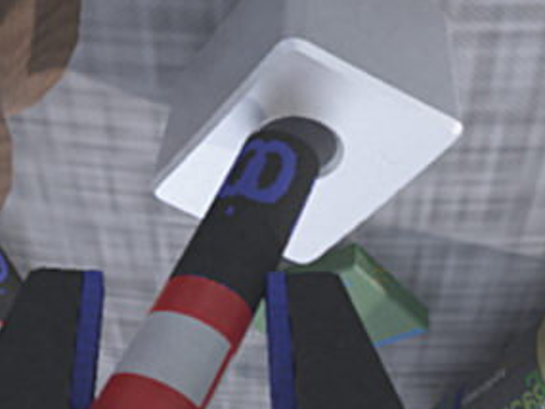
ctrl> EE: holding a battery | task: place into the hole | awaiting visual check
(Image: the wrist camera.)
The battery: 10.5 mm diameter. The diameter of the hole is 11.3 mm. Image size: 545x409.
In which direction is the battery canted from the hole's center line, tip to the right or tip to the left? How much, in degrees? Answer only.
Right, 14°
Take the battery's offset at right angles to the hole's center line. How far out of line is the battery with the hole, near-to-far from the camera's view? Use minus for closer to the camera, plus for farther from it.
-2.1 mm
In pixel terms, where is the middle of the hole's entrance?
(294, 150)
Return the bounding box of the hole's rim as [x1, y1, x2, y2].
[252, 120, 337, 178]
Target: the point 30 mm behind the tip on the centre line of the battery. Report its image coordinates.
(188, 340)
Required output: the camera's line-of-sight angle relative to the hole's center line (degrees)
46°
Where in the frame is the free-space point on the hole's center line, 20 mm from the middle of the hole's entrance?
(281, 269)
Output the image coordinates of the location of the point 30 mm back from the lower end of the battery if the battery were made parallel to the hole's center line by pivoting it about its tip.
(257, 354)
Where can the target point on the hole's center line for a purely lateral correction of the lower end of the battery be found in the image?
(292, 168)
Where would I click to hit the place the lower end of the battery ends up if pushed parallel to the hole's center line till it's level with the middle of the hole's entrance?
(284, 138)
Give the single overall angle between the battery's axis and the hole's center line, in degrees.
14°
